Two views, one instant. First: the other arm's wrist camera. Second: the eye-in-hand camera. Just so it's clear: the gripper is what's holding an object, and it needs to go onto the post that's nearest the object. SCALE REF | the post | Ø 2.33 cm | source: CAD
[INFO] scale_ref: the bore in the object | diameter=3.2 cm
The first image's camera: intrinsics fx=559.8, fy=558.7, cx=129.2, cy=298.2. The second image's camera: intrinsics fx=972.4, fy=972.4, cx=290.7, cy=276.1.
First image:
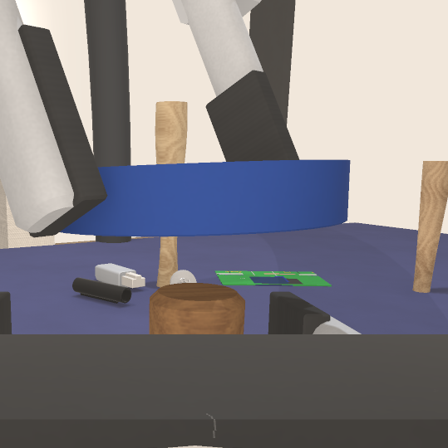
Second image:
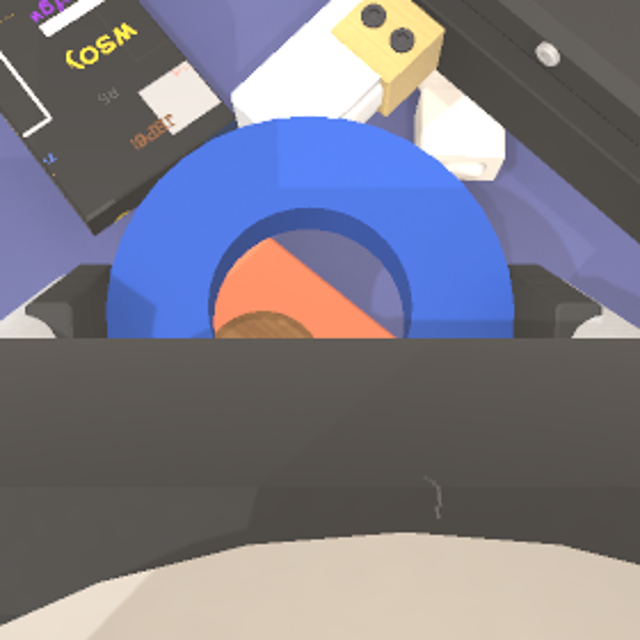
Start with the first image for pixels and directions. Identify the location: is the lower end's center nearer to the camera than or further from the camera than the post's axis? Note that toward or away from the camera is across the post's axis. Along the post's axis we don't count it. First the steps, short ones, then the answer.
The first image: lower end at (192,221), post at (197,291)
The second image: lower end at (308,320), post at (262,368)
Let g be the gap along the axis, d the offset away from the first image's camera, and s the offset to the right in the first image
s ≈ -1.6 mm
In the first image it looks 15.3 mm out along the axis: 0.97 g + 0.23 d = 15.3
In the second image it looks 8.8 mm across the axis (right is positive): -0.86 d - 0.5 s = 8.8
Solving: g = 18.0 mm, d = -9.3 mm
Answer: nearer

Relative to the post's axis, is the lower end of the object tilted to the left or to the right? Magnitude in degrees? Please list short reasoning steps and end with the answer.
Lower end at (192,221)
10 mm back along its center line: (192,175)
If it were straight, that would be at (193,175)
The difference has a component of 2.0 px to the left
At about 4.65 px/mm, that's 2.0 / 4.65 = 0.4 mm
Its upper end leans asin(0.4 / 10) = 2° that way, so its lower end points to the right
Answer: 2° right

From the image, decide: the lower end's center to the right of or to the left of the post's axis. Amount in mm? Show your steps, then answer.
Lower end at (192,221), post at (197,291)
Gap along the axis ≈ 17.9 mm
Pushed straight on, it lands at (190,300)
Its miss has a component of 6.9 px to the left
Scale that way ≈ 4.26 px/mm
Offset = 6.9 / 4.26 = 1.6 mm
Answer: 1.6 mm left

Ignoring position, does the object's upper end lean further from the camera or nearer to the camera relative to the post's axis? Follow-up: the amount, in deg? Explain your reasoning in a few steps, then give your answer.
If it were straight, the object would be seen about 84° from end-on
It's seen about 86° from end-on
Its upper end leans 86 - 84 = 2° further from the camera, so its lower end points nearer to the camera
Answer: 2° further
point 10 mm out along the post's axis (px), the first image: (198,250)
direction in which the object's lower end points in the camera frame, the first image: [0.03, 0.98, 0.21]
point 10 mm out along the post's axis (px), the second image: (260,356)
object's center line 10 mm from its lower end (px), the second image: (309,307)
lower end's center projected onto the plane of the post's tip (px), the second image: (307,345)

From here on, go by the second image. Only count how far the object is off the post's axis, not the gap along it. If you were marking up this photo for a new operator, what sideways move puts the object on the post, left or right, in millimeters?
Left, 8.3 mm

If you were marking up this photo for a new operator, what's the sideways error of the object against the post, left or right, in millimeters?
Right, 8.3 mm
